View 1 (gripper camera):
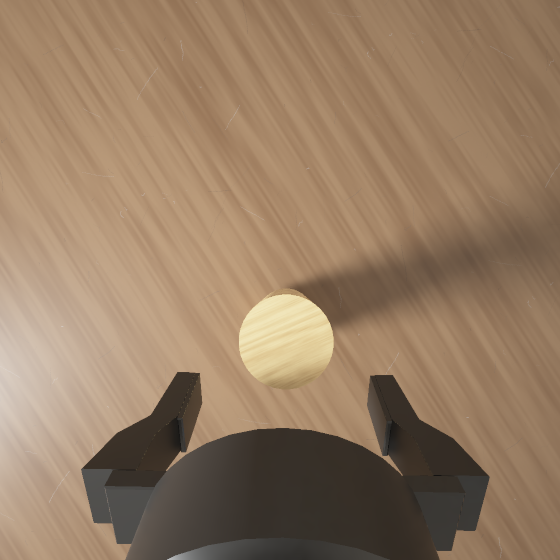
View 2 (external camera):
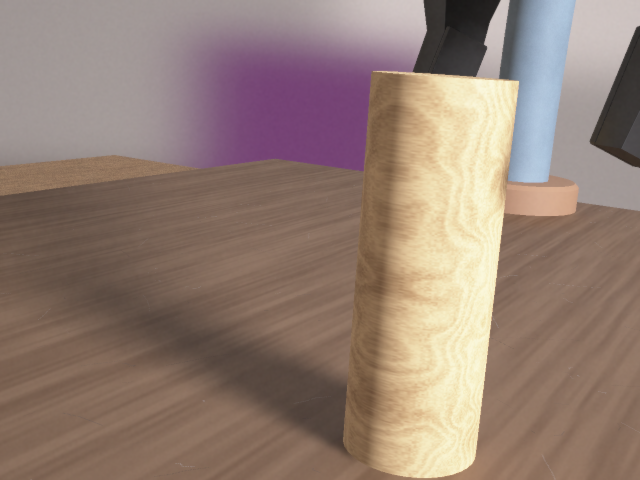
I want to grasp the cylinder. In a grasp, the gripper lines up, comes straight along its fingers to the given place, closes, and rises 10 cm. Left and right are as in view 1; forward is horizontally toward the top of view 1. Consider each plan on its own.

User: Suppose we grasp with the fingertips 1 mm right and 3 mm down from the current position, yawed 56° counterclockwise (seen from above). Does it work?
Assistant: No.

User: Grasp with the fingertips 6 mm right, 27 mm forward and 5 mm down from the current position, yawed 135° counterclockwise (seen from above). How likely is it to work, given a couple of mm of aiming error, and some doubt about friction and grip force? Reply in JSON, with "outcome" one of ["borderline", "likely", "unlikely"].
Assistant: {"outcome": "likely"}

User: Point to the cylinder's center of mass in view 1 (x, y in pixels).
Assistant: [285, 325]

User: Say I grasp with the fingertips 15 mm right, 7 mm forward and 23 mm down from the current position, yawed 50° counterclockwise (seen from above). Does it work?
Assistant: No

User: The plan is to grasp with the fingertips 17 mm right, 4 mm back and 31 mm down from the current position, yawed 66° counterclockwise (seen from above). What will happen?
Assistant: The fingers miss it, and close on air.

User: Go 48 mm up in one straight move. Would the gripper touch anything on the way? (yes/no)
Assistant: no
